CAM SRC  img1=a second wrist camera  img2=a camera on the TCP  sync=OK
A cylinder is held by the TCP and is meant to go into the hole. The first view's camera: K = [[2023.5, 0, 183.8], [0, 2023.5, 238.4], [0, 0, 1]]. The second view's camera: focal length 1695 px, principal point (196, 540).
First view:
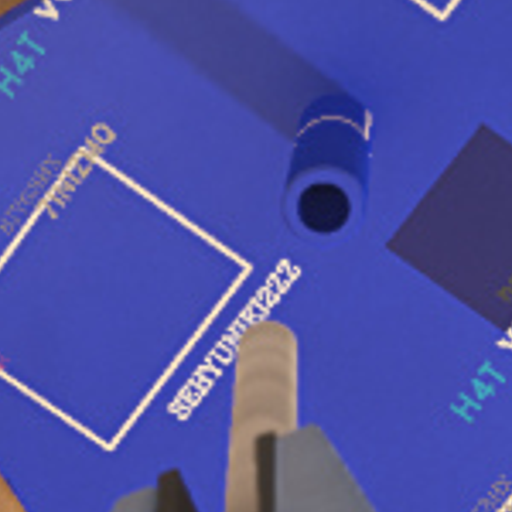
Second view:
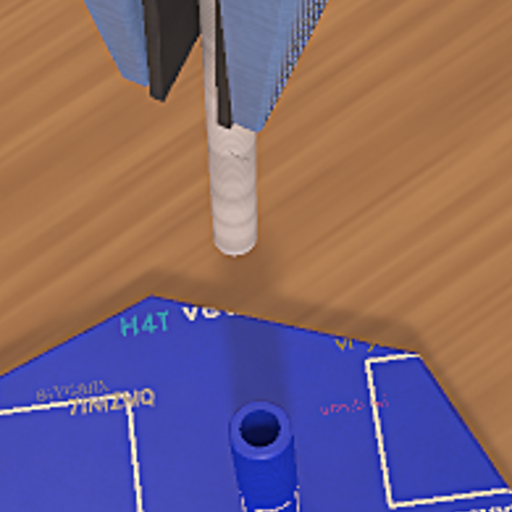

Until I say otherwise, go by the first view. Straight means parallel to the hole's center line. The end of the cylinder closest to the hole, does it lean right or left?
It leans left.
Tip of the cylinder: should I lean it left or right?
Right.
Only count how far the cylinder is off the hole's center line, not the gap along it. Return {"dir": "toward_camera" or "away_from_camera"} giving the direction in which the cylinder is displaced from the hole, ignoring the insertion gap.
{"dir": "toward_camera"}
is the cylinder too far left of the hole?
yes
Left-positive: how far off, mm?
2.7 mm
